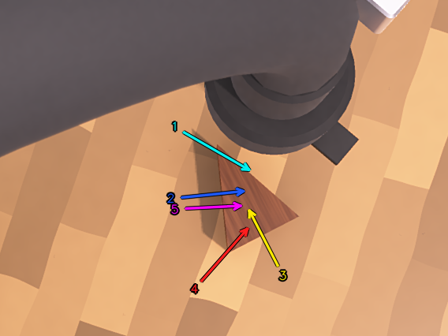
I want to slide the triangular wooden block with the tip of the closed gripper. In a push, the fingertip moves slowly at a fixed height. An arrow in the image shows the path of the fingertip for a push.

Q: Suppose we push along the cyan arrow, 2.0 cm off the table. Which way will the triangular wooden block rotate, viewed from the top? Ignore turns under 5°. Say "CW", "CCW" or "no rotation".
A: CW
